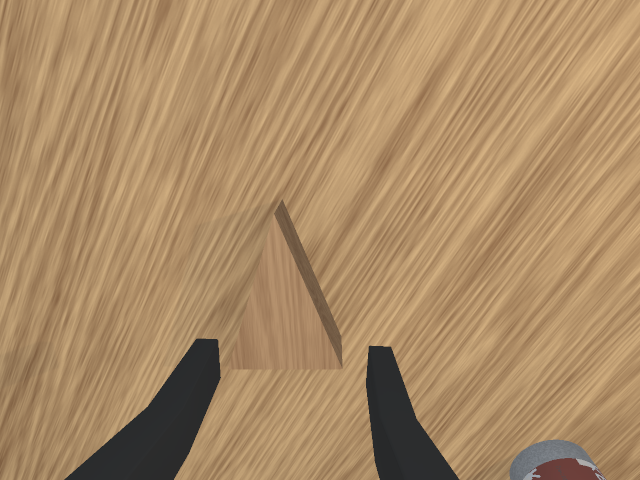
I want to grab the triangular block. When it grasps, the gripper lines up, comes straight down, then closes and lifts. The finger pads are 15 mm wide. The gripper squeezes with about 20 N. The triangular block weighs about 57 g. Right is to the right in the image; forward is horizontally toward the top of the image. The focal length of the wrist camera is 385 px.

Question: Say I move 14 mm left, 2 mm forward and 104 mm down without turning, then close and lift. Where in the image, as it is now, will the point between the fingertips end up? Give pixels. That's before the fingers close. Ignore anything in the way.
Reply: [285, 245]

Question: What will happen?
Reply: It's held firmly, and lifts cleanly.

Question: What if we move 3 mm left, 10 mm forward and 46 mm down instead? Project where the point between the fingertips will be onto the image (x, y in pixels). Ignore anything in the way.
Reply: [296, 274]

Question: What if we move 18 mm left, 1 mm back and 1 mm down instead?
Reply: [238, 363]

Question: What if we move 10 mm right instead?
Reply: [324, 363]

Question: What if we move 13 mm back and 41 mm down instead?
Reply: [302, 327]

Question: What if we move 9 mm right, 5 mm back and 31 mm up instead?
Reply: [318, 457]

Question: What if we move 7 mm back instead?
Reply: [293, 380]

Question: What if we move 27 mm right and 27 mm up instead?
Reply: [388, 431]

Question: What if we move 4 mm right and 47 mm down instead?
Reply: [312, 294]
